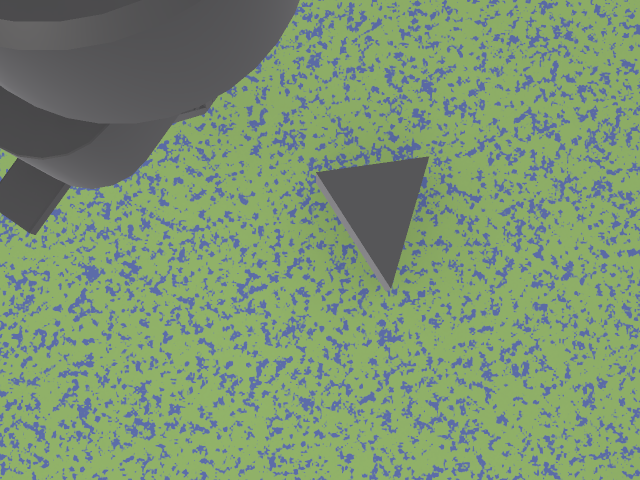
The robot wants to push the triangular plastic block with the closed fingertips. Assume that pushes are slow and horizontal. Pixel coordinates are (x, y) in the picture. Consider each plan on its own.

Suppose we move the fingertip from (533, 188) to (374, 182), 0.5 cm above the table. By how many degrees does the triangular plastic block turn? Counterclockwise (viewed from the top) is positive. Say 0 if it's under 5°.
44

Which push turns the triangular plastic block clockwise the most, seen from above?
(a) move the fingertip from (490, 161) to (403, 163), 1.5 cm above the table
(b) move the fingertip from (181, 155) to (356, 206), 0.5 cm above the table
(b)

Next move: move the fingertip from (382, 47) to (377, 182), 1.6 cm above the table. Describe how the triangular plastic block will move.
It slides along with almost no turn.

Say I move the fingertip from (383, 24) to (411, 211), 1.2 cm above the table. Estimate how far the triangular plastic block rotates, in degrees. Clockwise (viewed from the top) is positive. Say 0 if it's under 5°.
52

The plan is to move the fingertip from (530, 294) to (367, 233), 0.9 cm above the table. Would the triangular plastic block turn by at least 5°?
Yes

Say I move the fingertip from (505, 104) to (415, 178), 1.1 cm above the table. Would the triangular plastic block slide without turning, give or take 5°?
Yes
